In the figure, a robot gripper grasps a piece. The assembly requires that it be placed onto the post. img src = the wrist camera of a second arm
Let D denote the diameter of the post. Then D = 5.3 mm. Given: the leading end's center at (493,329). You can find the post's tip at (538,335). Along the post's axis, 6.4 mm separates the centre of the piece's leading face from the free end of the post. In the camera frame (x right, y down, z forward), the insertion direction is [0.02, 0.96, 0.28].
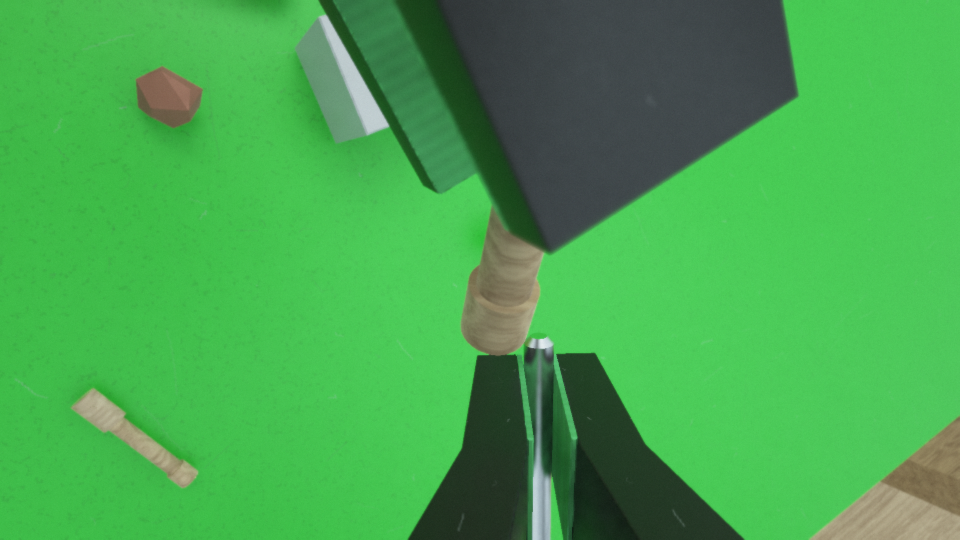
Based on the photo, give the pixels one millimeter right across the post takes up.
5.9
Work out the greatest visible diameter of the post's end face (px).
17
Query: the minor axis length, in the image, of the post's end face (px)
7
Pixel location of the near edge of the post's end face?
(539,339)
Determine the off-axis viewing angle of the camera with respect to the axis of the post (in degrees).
66.9
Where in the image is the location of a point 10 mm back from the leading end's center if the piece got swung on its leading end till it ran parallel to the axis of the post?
(492,263)
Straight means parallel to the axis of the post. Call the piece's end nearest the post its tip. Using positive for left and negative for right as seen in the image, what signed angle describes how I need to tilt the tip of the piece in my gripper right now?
-10.8°
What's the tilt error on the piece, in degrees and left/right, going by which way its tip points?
10.8° left
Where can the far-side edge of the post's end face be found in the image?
(538,332)
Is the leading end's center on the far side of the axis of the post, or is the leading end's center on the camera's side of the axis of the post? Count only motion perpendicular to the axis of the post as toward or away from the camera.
camera's side
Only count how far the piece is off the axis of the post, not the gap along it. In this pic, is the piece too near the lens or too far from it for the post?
Too near
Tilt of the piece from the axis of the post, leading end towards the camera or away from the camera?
away
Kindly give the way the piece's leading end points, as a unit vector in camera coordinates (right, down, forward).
[-0.15, 0.70, 0.70]
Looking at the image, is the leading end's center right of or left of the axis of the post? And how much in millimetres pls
7 mm left
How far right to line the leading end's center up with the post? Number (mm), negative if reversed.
7
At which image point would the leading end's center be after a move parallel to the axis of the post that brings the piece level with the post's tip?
(494,368)
